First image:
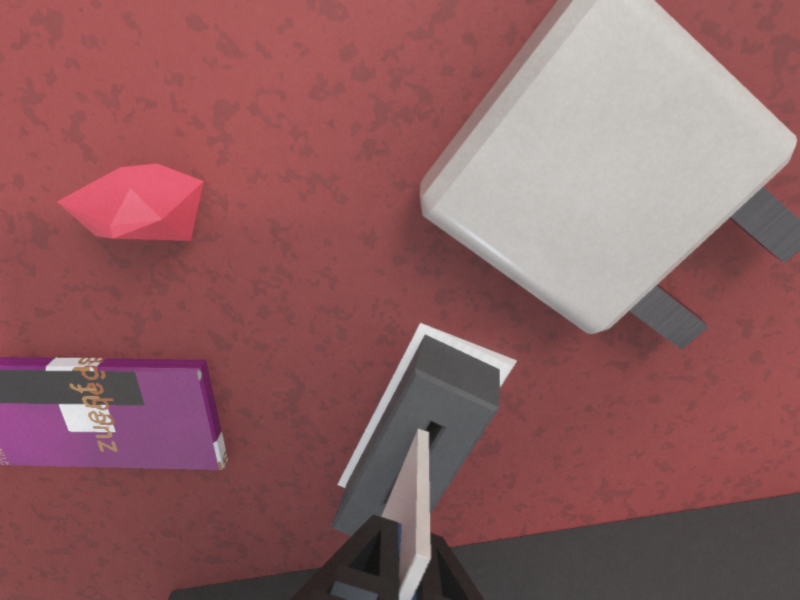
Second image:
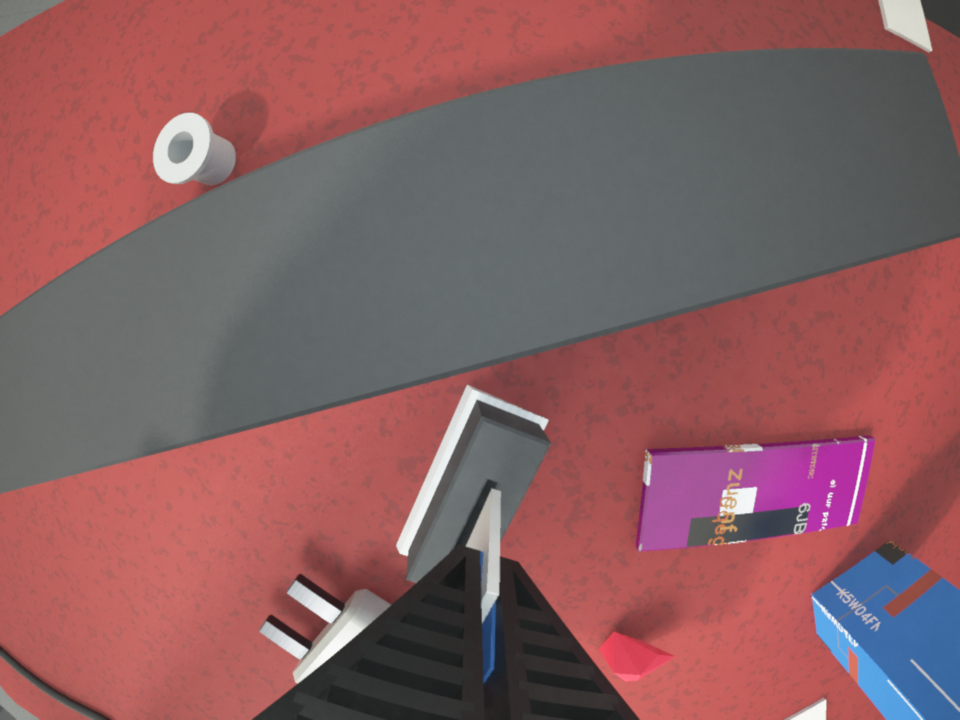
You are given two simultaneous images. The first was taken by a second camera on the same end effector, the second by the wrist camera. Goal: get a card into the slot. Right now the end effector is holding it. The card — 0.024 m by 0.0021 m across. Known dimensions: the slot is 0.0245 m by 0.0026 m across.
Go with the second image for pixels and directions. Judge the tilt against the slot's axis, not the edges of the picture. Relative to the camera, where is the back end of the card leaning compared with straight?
Away from the camera
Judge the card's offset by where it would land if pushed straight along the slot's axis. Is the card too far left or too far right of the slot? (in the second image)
right
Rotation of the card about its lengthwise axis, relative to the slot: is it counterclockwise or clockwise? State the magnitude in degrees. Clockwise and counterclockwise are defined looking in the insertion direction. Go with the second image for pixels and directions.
5° counterclockwise
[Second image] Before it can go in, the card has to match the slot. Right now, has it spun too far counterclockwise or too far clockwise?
counterclockwise
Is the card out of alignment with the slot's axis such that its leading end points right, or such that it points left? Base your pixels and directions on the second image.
Right
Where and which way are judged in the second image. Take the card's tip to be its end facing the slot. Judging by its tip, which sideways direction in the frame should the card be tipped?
Left
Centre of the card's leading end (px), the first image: [402, 479]
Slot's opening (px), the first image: [410, 468]
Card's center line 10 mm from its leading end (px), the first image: [400, 514]
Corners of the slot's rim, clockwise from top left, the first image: [430, 422], [442, 428], [393, 509], [382, 504]
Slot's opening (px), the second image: [471, 525]
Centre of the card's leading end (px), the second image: [478, 529]
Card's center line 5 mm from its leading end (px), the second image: [477, 543]
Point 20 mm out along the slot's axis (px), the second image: [479, 574]
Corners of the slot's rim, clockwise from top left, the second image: [487, 480], [498, 483], [456, 566], [446, 562]
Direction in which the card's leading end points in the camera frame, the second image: [0.04, -0.30, 0.95]
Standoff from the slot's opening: 3 mm
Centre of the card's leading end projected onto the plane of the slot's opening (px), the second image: [477, 523]
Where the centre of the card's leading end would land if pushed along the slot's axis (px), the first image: [404, 469]
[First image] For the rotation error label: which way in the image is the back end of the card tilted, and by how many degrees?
Right, 6°
